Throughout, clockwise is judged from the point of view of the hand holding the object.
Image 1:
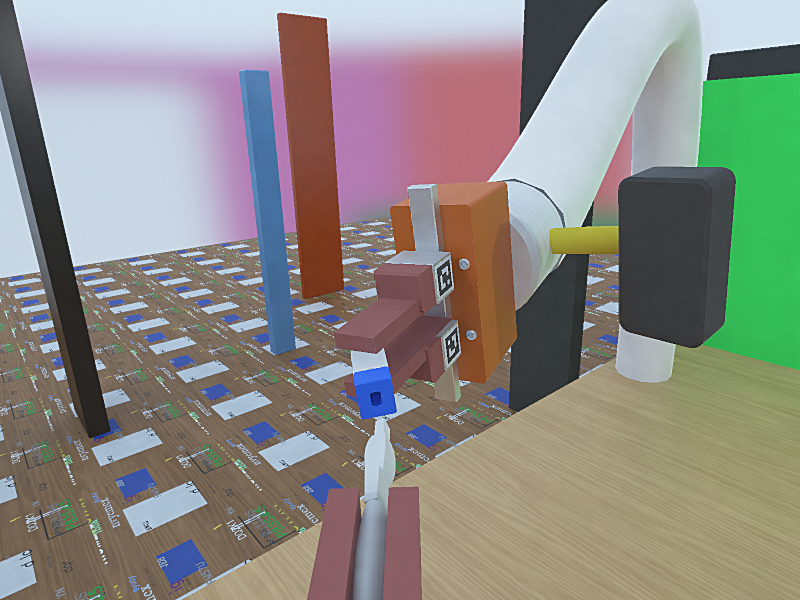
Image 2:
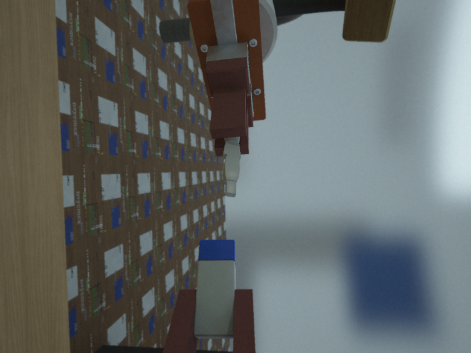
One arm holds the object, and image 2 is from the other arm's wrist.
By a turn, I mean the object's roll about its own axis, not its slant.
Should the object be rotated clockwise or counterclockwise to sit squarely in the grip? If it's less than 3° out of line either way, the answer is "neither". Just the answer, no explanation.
clockwise
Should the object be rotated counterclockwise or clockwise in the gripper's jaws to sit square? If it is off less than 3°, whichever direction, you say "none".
clockwise
